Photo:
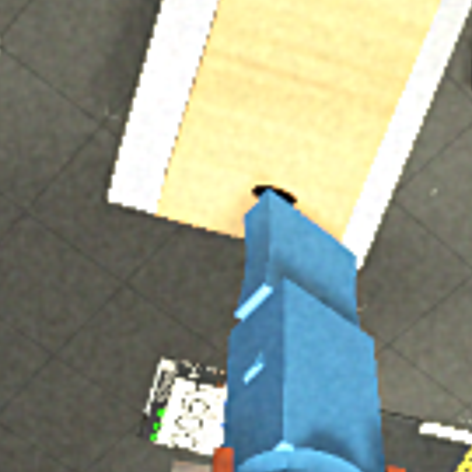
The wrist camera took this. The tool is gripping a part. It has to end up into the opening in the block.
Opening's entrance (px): (274, 196)
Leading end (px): (300, 214)
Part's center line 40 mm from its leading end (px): (302, 416)
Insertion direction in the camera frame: [-0.02, -0.58, 0.82]
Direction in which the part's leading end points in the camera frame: [-0.02, -0.58, 0.82]
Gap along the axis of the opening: 2.4 mm
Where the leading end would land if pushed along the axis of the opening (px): (300, 205)
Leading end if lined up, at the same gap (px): (274, 205)

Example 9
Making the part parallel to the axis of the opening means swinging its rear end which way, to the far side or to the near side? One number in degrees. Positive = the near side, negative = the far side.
0

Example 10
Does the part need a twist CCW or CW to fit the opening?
It needs a 22° twist CCW.

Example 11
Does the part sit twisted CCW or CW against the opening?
It sits twisted 22° CW.
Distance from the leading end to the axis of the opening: 3.8 mm
